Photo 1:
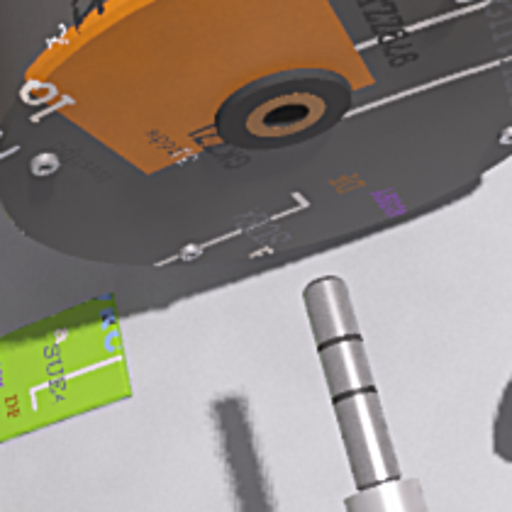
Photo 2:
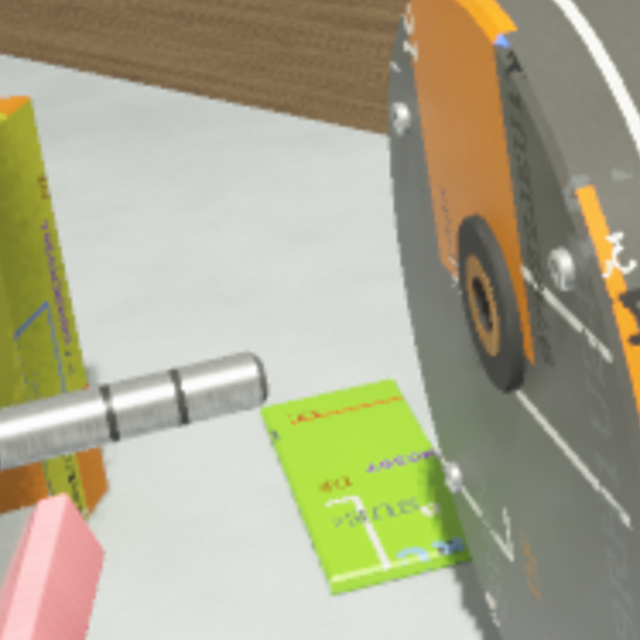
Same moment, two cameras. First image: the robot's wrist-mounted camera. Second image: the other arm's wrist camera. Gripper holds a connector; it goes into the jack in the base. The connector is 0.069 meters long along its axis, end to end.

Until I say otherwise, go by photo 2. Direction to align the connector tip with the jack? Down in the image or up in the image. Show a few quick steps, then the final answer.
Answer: Tip at (263, 376), jack at (482, 305)
Gap along the axis ≈ 25.1 mm
Pushed straight in, it lands at (480, 324)
Its miss has a component of 18.3 px down in the image
Scale that way ≈ 8.93 px/mm
Offset = 18.3 / 8.93 = 2.0 mm
So: Up
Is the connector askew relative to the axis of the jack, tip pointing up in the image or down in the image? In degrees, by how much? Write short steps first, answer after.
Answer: Tip at (263, 376)
20 mm back along its center line: (80, 420)
If it were straight, that would be at (80, 420)
The difference has a component of 0.0 px down in the image
At about 9.38 px/mm, that's 0.0 / 9.38 = 0.0 mm
Its tail end leans asin(0.0 / 20) = 0° that way
So: 0°
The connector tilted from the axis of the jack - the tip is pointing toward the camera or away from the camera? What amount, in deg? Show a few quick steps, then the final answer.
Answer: If it were straight, the connector would be seen about 83° from end-on
It's seen about 83° from end-on
Its tail end leans 83 - 83 = 0°
So: 0°
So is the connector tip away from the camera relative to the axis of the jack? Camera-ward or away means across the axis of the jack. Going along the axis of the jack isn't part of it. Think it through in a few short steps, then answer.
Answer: Photo 2: tip at (263, 376), jack at (482, 305)
Photo 1: tip at (322, 282), jack at (285, 115)
Let g be the gap along the axis, d the offset away from photo 2's camera, and s the offset downward in photo 2
s ≈ 2.1 mm
In photo 2 it looks 25.1 mm out along the axis: 0.97 g + 0.23 d = 25.1
In photo 1 it looks -1.4 mm across the axis (right is positive): -0.82 d + 0.57 s = -1.4
Solving: g = 25.1 mm, d = 3.2 mm
So: Yes
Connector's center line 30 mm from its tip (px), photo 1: (381, 489)
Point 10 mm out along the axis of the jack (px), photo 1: (302, 175)
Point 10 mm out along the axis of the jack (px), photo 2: (396, 326)
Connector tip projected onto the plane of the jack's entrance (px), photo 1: (279, 129)
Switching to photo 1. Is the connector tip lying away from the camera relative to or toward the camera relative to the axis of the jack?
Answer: Away
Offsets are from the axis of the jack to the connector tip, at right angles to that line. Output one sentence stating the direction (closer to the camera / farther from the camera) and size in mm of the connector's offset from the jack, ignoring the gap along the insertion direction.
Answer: The connector is 3.4 mm farther from the camera.
